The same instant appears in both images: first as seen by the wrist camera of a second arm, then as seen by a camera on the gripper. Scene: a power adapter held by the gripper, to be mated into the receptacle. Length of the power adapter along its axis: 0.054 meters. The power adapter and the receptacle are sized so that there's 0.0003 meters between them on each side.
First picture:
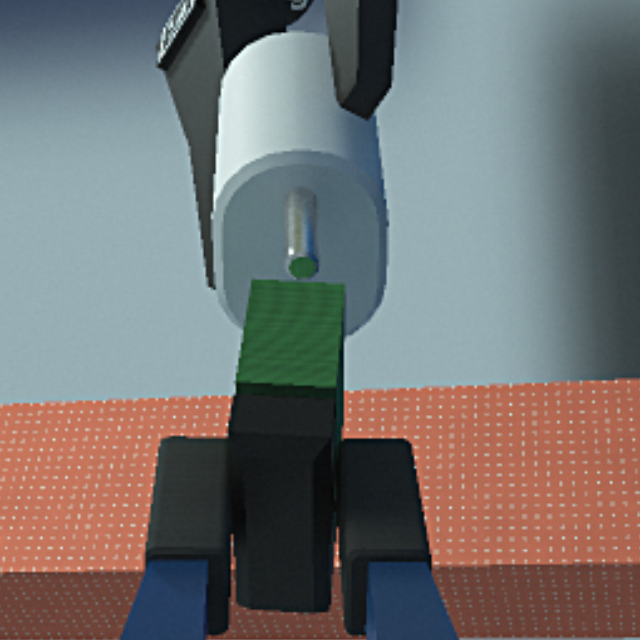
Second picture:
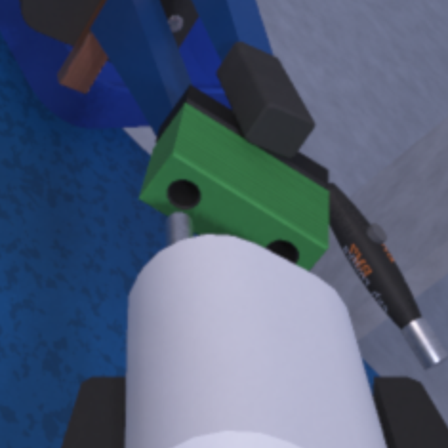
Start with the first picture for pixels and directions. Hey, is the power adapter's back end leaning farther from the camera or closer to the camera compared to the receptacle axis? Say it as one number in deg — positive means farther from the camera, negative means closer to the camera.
+7.7

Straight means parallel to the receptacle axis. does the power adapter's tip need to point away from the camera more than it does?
yes

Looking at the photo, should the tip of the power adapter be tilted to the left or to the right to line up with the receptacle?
To the left.

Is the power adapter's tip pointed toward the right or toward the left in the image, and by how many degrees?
Toward the right, 5.1°

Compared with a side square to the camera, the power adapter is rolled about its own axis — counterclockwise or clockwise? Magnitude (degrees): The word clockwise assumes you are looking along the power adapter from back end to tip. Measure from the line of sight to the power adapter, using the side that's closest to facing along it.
Counterclockwise, 1.1 degrees

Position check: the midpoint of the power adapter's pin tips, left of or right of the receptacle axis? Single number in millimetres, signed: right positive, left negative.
-0.2

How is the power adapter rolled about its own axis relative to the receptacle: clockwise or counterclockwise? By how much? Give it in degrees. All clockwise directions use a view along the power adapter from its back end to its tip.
0.0 degrees

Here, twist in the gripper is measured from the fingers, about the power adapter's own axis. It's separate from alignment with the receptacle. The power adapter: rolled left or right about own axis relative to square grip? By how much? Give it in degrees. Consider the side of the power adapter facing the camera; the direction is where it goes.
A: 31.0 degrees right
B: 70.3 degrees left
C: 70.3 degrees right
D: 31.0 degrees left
D
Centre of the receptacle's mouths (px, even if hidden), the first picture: x=299, y=369
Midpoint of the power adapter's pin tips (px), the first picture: x=302, y=329
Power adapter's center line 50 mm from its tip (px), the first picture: x=297, y=134
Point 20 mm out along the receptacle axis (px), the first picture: x=312, y=261
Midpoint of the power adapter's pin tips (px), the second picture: x=230, y=249
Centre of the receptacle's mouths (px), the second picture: x=232, y=224
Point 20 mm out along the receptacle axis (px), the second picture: x=222, y=304
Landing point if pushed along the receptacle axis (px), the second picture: x=233, y=223
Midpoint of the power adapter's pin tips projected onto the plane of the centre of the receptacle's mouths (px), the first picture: x=297, y=369

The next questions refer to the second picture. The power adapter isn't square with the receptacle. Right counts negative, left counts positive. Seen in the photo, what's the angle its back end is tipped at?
-9.0°

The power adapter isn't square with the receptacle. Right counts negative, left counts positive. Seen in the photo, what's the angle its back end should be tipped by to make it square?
9.0°

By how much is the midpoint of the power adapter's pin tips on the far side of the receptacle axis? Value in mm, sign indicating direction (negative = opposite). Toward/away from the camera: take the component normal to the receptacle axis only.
-0.2
